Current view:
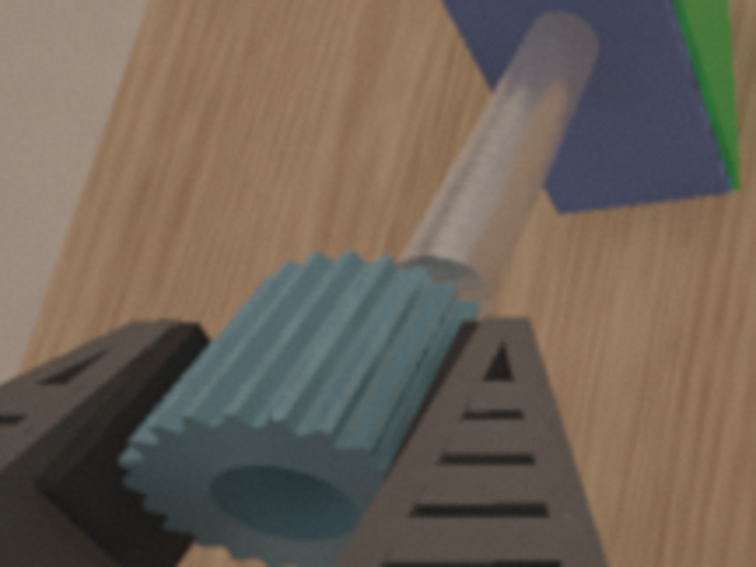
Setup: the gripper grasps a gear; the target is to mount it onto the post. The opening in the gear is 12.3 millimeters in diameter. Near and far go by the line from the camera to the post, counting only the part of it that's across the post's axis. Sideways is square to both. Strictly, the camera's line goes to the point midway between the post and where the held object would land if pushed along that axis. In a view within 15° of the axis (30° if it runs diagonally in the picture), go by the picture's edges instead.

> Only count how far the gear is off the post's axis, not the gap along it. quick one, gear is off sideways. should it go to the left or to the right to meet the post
to the right
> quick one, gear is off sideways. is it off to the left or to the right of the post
to the left
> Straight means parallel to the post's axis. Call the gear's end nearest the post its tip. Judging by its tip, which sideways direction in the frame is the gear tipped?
Right
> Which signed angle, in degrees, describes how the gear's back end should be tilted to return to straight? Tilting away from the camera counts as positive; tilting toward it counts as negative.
+5°
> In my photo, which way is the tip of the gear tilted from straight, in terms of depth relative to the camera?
Away from the camera
